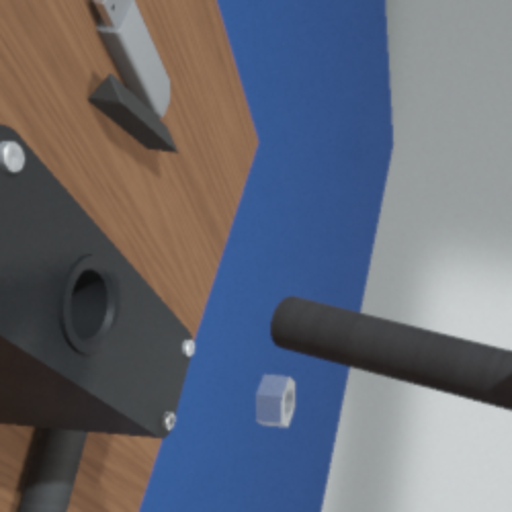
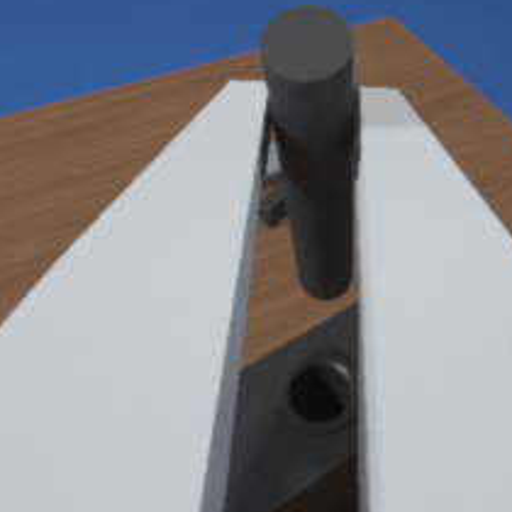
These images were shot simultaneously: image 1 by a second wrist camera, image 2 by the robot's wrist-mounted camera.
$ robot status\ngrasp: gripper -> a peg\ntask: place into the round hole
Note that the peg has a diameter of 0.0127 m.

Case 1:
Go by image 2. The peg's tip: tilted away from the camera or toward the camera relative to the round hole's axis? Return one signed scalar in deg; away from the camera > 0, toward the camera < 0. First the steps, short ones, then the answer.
Tip at [325, 272]
50 mm back along its center line: [317, 175]
If it were straight, that would be at [338, 97]
The difference has a component of 63.9 px toward the camera
At about 3.49 px/mm, that's 63.9 / 3.49 = 18.3 mm
Its tail end leans asin(18.3 / 50) = 21° that way, so its tip points away from the camera
So: +21
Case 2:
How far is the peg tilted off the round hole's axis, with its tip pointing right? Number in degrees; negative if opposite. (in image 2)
+3
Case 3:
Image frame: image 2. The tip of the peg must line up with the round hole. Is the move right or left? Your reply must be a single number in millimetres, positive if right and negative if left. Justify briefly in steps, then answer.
Tip at [325, 272], round hole at [319, 389]
Gap along the axis ≈ 43.1 mm
Pushed straight in, it lands at [317, 387]
Its miss has a component of 2.9 px left
Scale that way ≈ 3.9 px/mm
Offset = 2.9 / 3.9 = 0.7 mm
So: +0.7
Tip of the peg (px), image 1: [288, 322]
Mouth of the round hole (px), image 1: [93, 304]
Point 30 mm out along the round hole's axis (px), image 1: [229, 319]
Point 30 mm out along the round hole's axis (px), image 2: [325, 313]
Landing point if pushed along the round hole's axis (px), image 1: [94, 300]
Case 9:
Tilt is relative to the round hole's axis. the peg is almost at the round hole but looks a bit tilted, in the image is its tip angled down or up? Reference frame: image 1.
its tip is angled up.
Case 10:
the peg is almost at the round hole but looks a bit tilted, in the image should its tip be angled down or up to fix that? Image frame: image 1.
its tip should be angled down.
